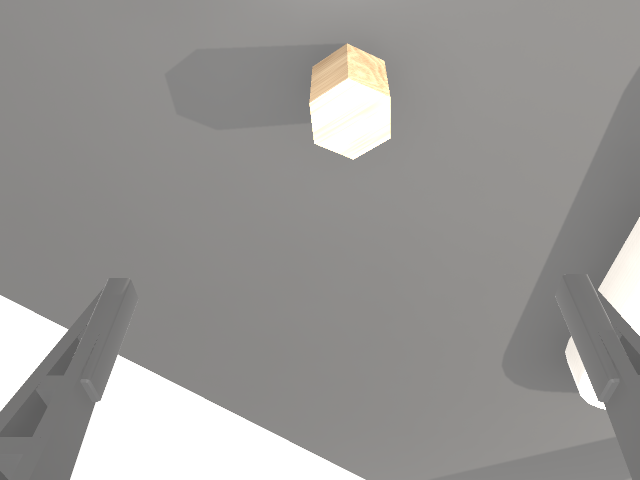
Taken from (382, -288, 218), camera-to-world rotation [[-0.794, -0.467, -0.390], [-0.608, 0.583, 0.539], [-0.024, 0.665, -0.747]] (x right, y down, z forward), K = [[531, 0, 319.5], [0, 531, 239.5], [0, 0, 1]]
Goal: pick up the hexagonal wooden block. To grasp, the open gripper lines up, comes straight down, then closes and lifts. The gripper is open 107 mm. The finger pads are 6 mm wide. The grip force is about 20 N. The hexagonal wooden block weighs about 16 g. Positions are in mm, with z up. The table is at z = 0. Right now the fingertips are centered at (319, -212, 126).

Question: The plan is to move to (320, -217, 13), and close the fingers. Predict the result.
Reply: It's held firmly, and lifts cleanly.
